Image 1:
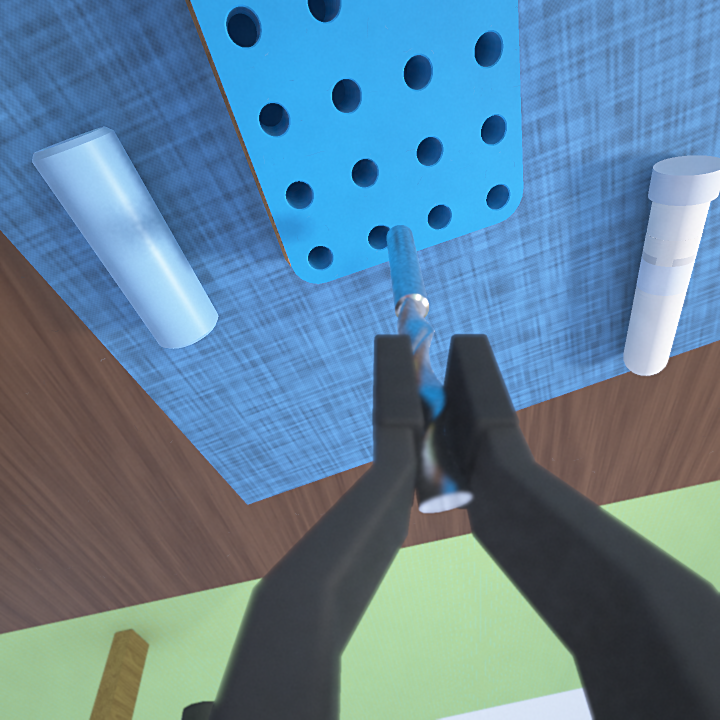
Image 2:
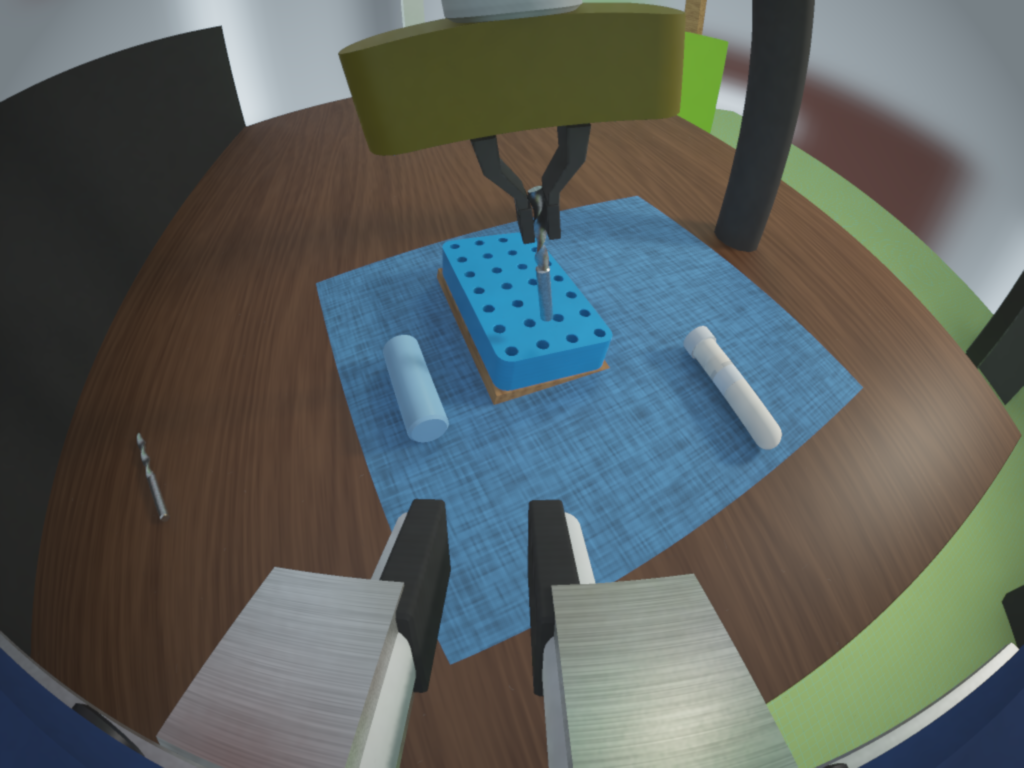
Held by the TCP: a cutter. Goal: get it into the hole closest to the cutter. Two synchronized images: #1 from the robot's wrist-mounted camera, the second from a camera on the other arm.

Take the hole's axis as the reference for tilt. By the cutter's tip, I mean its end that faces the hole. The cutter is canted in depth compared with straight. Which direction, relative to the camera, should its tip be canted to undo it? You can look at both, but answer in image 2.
Toward the camera

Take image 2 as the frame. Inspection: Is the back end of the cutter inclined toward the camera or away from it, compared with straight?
The back end is inclined 9° toward the camera.

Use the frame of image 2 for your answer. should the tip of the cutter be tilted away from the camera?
no

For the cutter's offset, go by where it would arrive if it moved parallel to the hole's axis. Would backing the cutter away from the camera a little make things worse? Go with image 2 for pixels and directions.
Yes

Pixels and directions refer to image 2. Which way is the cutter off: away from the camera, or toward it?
away

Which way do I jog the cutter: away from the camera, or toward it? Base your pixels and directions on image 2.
toward

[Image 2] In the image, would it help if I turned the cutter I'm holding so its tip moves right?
No
